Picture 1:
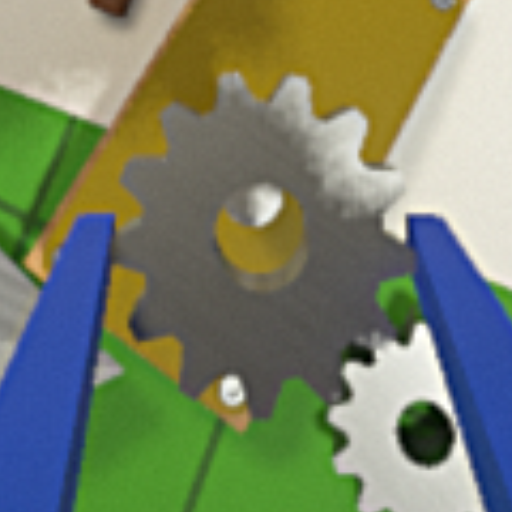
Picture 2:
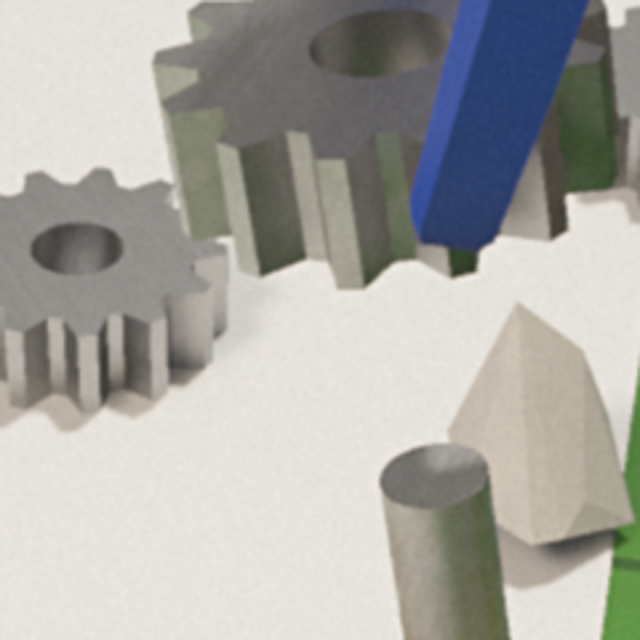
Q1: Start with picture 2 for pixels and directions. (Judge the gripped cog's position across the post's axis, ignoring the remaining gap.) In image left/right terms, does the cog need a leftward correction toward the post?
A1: Yes
